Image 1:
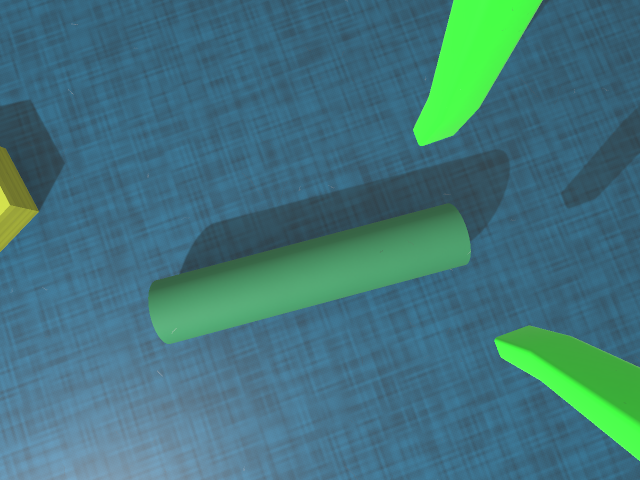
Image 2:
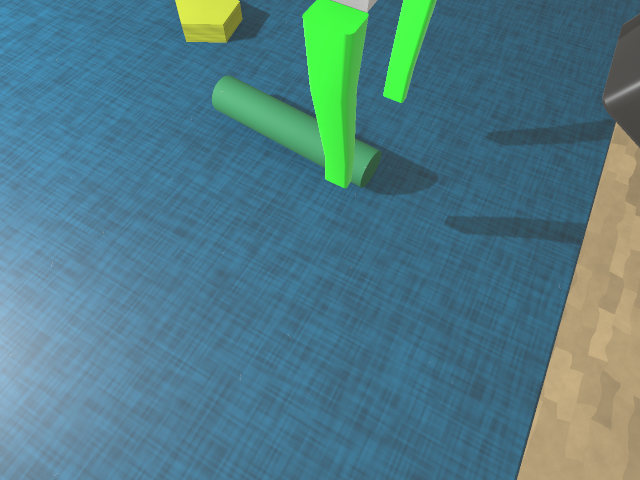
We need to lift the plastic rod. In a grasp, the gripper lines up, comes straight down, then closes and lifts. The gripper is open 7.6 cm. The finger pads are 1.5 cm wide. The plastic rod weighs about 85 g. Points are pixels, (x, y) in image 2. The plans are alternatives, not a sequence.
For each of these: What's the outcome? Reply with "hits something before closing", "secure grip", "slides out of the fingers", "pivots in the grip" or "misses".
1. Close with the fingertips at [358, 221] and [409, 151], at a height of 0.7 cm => misses
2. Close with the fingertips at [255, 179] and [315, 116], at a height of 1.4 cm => secure grip
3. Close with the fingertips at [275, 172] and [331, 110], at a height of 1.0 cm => secure grip
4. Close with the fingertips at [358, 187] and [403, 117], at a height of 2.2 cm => slides out of the fingers
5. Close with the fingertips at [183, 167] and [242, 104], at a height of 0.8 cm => hits something before closing
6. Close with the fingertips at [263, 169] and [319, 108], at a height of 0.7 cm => secure grip
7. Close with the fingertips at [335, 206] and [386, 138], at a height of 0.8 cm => secure grip
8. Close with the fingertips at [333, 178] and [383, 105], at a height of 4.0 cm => misses
